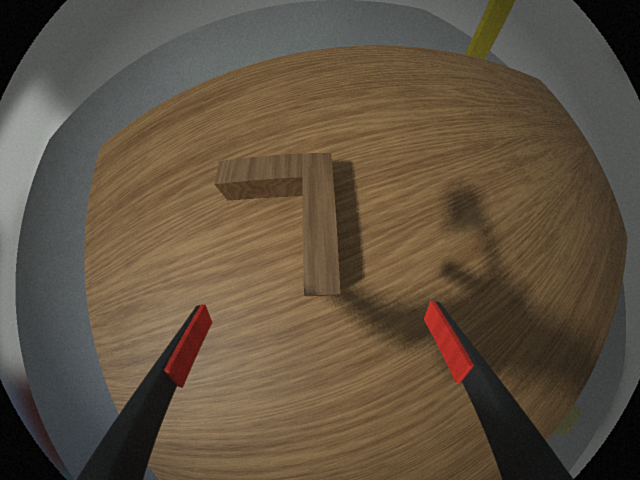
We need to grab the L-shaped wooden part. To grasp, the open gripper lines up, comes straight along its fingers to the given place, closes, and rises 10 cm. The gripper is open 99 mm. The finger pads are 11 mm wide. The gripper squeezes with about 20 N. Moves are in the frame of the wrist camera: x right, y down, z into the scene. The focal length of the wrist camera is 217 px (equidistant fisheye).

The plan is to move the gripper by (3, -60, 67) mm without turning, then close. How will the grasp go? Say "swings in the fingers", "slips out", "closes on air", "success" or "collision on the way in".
success

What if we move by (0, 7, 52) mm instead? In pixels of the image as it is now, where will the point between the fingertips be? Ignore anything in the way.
(318, 300)

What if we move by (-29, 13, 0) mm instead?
(252, 342)
